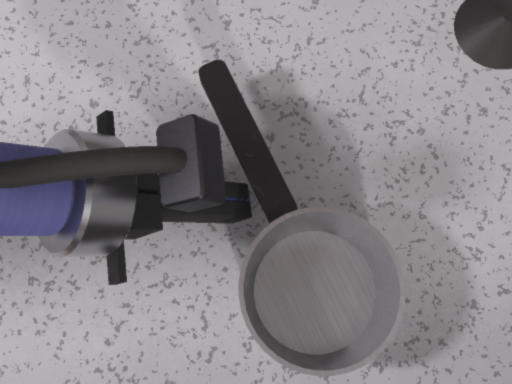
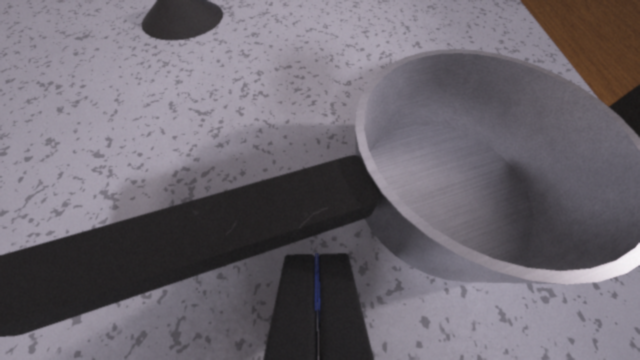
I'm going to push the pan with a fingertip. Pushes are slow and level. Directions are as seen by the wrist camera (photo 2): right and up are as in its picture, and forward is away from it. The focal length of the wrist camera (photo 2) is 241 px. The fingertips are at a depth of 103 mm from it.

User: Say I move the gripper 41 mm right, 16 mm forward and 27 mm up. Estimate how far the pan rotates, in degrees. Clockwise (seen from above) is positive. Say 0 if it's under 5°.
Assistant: 0

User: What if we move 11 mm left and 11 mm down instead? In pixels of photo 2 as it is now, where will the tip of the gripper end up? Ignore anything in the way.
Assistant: [291, 303]

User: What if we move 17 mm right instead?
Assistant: [357, 277]
